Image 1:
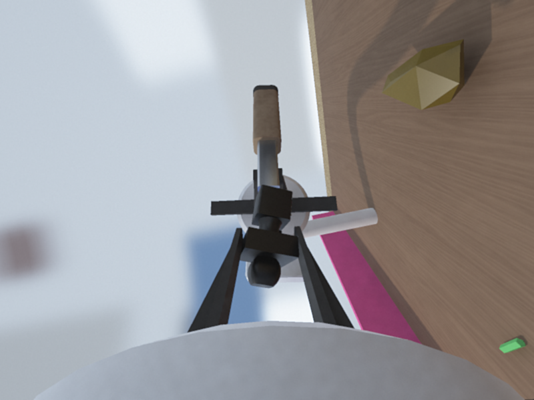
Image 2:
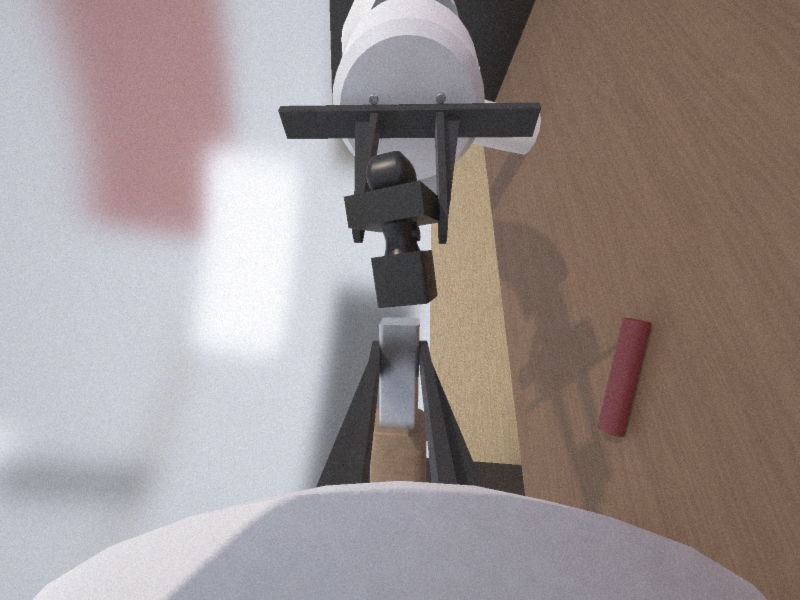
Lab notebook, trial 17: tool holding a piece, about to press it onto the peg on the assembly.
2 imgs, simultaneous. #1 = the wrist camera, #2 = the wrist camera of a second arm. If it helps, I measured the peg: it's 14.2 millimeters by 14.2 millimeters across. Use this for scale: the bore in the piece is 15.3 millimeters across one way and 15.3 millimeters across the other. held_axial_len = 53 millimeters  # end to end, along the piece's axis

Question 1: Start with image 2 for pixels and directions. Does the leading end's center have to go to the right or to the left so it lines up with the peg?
Left

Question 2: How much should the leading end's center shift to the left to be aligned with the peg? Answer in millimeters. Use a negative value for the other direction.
+3.2

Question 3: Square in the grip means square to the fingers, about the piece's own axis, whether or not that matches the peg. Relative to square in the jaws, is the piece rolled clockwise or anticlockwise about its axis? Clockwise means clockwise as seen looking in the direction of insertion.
Clockwise

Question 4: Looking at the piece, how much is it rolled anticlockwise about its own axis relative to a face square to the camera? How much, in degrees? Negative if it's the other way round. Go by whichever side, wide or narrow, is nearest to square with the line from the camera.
-16

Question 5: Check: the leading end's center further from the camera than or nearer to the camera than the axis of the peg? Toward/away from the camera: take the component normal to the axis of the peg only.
Further

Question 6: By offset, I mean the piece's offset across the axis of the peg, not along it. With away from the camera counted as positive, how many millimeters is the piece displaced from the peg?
6.1 mm

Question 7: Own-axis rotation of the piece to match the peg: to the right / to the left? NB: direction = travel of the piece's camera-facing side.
Right

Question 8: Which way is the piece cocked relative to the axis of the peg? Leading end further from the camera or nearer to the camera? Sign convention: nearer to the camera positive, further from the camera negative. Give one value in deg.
+1

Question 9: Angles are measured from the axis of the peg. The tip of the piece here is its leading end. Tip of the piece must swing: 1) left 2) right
1

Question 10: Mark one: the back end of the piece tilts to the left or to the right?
left
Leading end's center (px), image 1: [273, 195]
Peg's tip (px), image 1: [268, 191]
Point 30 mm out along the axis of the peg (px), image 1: [269, 234]
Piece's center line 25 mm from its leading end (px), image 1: [268, 233]
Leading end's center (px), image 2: [409, 301]
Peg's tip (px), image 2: [400, 321]
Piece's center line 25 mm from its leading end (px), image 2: [400, 236]
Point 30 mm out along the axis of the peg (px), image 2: [401, 238]
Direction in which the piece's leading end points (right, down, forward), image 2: [0.14, 0.98, 0.12]
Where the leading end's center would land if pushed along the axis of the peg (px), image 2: [408, 318]
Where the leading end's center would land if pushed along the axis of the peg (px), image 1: [273, 186]

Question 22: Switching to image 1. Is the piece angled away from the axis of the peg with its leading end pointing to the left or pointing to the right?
Right

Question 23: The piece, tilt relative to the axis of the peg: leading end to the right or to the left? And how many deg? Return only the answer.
8° right
